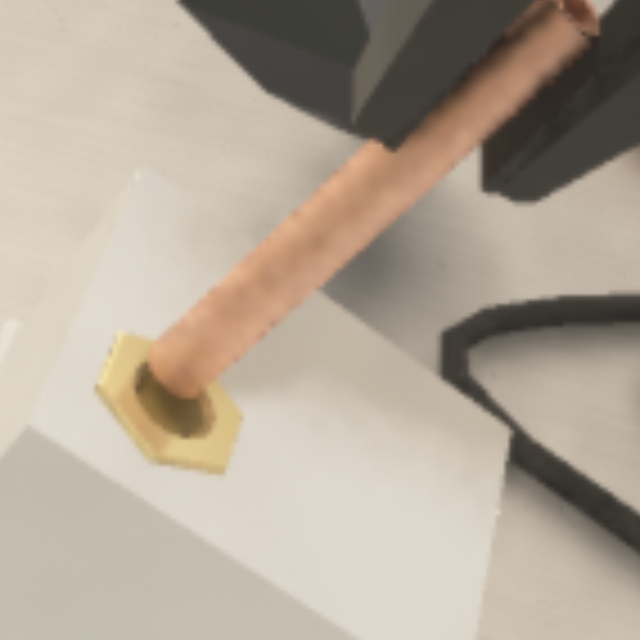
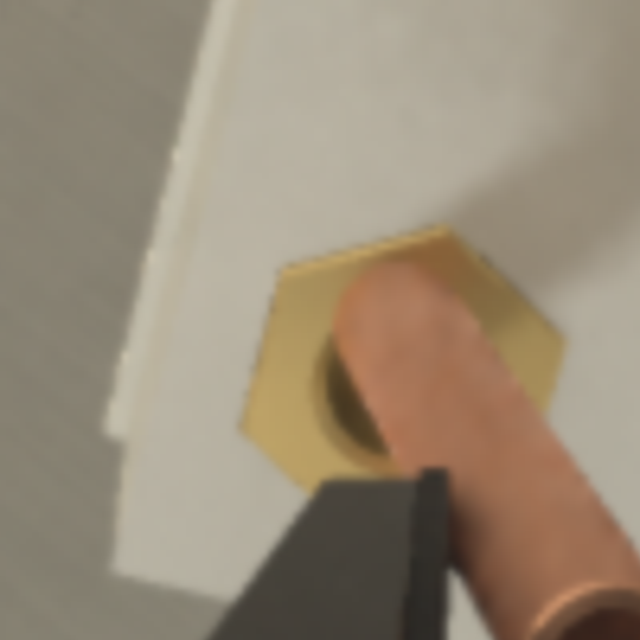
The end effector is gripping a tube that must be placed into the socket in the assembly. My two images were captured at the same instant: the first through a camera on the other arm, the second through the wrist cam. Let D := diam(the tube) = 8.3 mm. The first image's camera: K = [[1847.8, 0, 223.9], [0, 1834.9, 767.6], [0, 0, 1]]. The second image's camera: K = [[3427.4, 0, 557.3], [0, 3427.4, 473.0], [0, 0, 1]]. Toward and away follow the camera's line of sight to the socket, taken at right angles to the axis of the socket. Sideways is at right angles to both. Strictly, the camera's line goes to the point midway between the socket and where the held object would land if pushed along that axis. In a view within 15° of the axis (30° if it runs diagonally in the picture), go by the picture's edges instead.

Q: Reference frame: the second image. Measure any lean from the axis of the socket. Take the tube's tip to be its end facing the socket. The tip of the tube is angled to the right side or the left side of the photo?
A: It is angled to the left side.
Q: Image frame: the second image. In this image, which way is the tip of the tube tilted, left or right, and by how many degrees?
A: Left, 6 degrees
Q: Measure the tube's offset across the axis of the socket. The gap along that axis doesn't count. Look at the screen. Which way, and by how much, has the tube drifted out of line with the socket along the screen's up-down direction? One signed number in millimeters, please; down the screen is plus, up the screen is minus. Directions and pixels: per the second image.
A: -4.3 mm
